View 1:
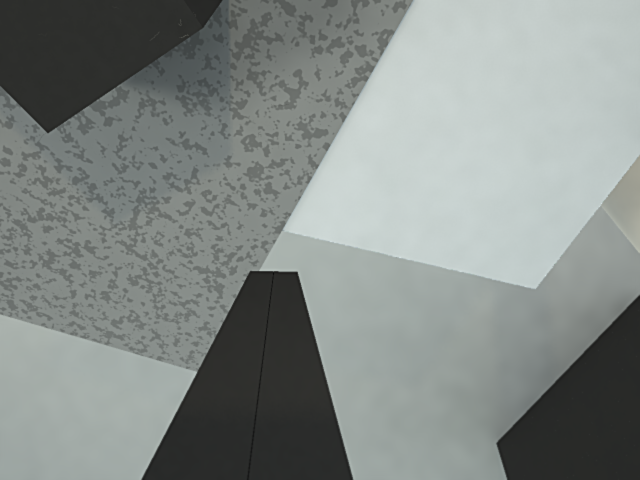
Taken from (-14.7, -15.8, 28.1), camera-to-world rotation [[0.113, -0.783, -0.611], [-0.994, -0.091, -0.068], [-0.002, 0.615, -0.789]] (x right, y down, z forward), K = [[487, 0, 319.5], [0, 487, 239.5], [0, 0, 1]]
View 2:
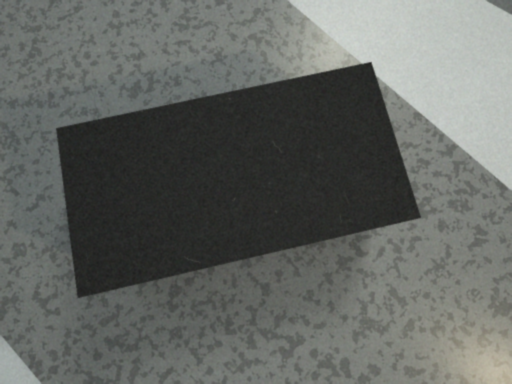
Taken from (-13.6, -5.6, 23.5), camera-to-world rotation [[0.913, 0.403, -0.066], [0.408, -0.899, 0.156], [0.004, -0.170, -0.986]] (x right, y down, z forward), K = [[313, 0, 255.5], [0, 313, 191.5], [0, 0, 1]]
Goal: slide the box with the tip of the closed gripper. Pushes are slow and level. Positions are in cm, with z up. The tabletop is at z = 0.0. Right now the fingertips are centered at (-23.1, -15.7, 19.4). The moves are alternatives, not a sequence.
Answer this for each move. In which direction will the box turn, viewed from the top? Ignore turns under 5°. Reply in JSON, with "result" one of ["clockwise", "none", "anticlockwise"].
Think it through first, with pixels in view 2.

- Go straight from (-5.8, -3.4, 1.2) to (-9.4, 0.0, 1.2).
Center of mass: (237, 184)
Path: (369, 262) to (338, 197)
Looking along the push, its line passes 6.4 cm right of the center of mass.
Pushing on the right turns it counterclockwise.
Answer: {"result": "anticlockwise"}

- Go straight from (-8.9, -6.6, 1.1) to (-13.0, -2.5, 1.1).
Center of mass: (237, 184)
Path: (310, 286) to (279, 209)
Looking along the push, its line passes 2.2 cm right of the center of mass.
Pushing on the right turns it counterclockwise.
Answer: {"result": "anticlockwise"}

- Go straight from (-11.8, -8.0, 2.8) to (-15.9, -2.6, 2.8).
Center of mass: (237, 184)
Path: (264, 291) to (241, 189)
Looking along the push, its line passes 0.2 cm right of the center of mass.
That leaves almost no lever to turn it.
Answer: {"result": "none"}
